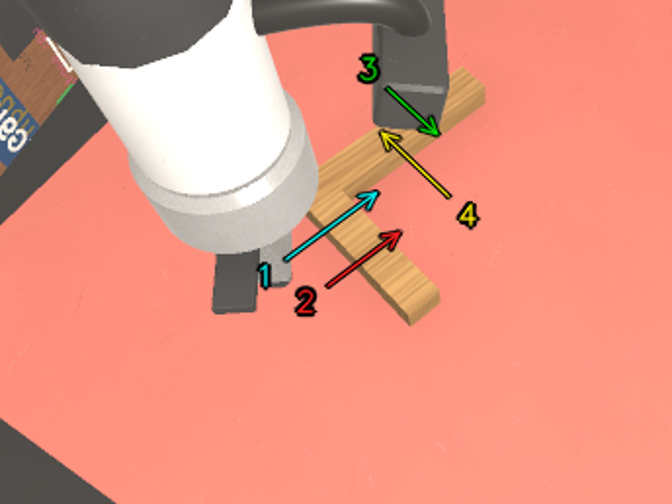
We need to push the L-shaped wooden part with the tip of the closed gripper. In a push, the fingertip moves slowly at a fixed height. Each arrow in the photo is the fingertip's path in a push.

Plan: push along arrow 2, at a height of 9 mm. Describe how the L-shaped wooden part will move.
It slides, and turns counterclockwise by about 15° (seen from above).
